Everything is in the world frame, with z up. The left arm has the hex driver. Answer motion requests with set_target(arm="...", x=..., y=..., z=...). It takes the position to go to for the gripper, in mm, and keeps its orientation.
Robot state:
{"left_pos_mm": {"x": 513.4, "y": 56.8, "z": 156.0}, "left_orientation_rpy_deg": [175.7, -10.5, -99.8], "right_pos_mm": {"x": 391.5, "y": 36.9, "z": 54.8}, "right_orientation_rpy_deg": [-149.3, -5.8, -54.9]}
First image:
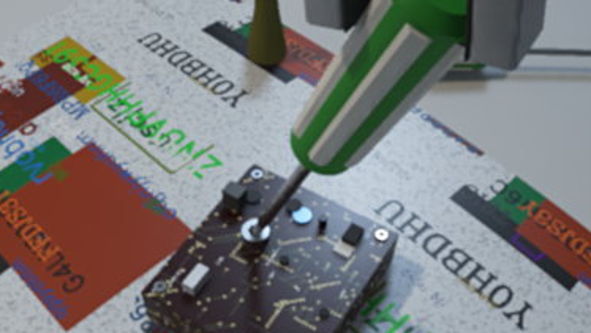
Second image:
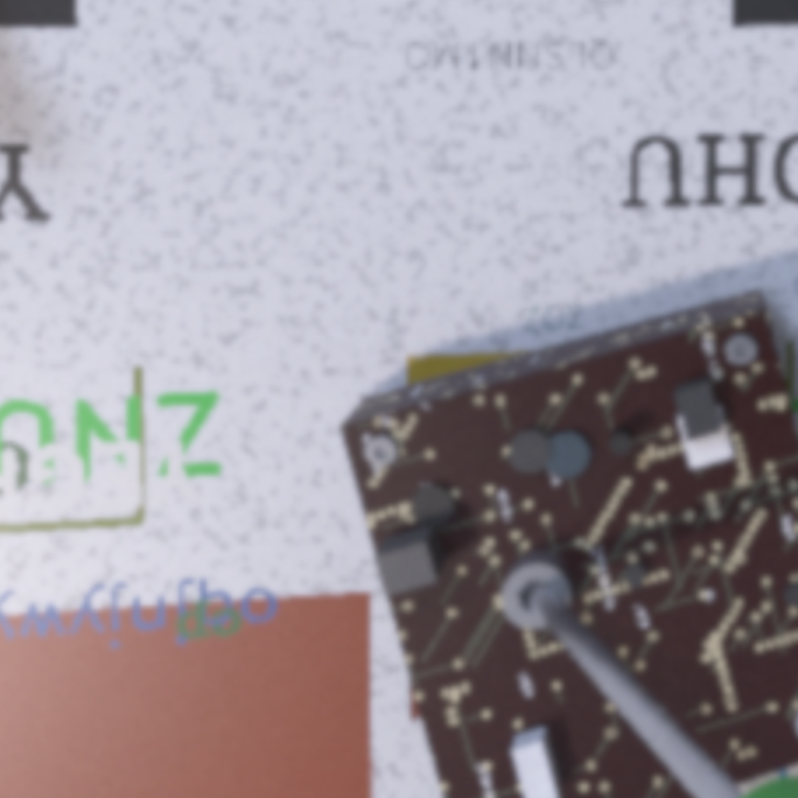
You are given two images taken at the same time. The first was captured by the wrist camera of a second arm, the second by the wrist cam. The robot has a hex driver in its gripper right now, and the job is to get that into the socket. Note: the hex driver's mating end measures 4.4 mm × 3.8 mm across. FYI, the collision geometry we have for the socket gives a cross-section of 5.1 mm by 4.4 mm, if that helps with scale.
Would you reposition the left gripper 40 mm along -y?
set_target(arm="left", x=513.4, y=16.8, z=156.0)
